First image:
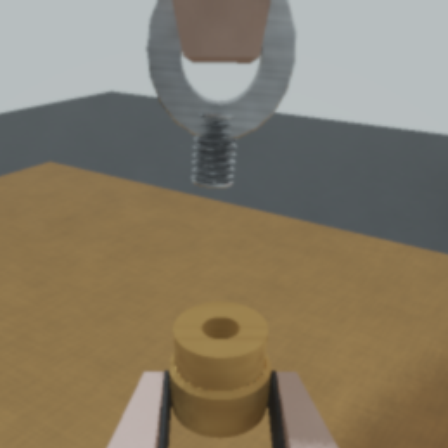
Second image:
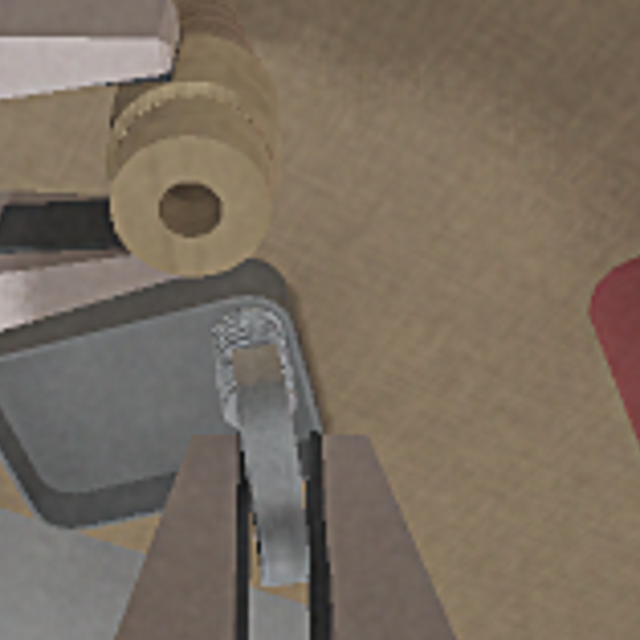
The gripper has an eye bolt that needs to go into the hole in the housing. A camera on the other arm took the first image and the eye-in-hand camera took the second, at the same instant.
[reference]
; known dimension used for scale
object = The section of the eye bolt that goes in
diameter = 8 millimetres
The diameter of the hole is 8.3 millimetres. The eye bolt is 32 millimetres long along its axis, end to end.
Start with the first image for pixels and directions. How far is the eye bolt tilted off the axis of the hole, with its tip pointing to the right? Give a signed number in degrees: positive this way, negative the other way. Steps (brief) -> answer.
Tip at (212, 182)
10 mm back along its center line: (216, 121)
If it were straight, that would be at (212, 123)
The difference has a component of 4.1 px to the right
At about 5.7 px/mm, that's 4.1 / 5.7 = 0.7 mm
Its back end leans asin(0.7 / 10) = 4° that way, so its tip points to the left
Final answer: -4
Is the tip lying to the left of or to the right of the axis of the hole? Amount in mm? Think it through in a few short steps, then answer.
Tip at (212, 182), hole at (220, 327)
Gap along the axis ≈ 27.6 mm
Pushed straight in, it lands at (212, 308)
Its miss has a component of 8.9 px to the left
Scale that way ≈ 4.47 px/mm
Offset = 8.9 / 4.47 = 2.0 mm
Final answer: left, 2.0 mm
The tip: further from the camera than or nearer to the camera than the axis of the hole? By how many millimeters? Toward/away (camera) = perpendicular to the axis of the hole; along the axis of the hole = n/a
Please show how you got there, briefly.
The first image: tip at (212, 182), hole at (220, 327)
The second image: tip at (247, 332), hole at (190, 210)
Let g be the gap along the axis, d the offset away from the first image's camera, and s the offset to the right in the first image
s ≈ -2.0 mm
In the first image it looks 27.0 mm out along the axis: 0.82 g + 0.58 d + 0.01 s = 27.0
In the second image it looks 7.3 mm across the axis (right is positive): 0.98 d + 0.17 s = 7.3
Solving: g = 27.4 mm, d = 7.8 mm
Final answer: further, 7.8 mm
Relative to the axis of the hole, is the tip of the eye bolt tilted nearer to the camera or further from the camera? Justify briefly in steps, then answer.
If it were straight, the eye bolt would be seen about 70° from end-on
It's seen about 77° from end-on
Its back end leans 77 - 70 = 7° further from the camera, so its tip points nearer to the camera
Final answer: nearer
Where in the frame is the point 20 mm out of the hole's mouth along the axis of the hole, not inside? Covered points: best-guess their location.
(222, 240)
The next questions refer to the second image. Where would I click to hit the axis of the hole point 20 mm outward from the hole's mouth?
(184, 308)
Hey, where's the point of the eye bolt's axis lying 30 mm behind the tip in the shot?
(282, 549)
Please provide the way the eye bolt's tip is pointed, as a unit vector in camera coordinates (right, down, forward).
[-0.09, -0.80, 0.60]
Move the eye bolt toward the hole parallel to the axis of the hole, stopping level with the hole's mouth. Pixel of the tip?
(248, 192)
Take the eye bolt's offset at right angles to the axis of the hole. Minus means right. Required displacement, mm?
7.4 mm
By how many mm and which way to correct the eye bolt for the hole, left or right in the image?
7.4 mm left
